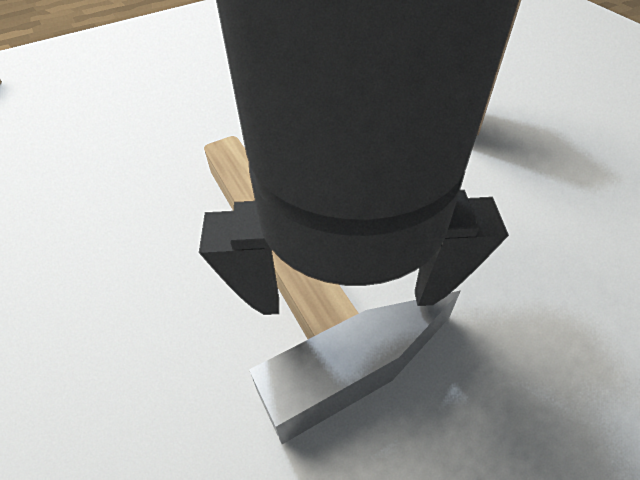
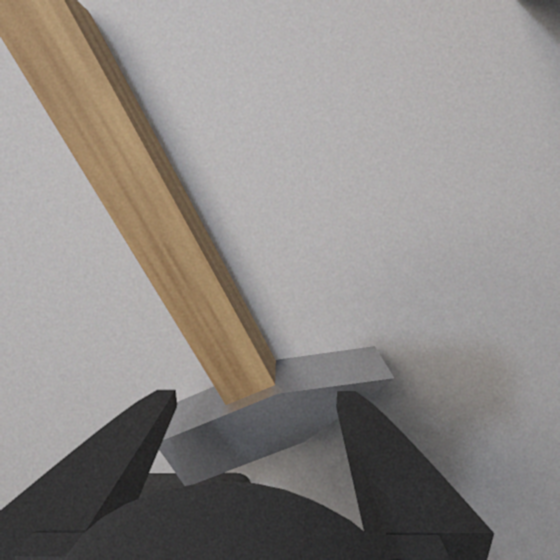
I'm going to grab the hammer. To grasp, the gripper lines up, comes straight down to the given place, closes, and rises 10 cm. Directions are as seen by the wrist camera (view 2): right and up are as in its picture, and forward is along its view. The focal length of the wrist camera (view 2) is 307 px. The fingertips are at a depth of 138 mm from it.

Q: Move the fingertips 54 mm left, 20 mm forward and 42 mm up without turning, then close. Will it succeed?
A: No

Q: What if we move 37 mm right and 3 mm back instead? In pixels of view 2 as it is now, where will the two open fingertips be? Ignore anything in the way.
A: (258, 399) and (421, 401)
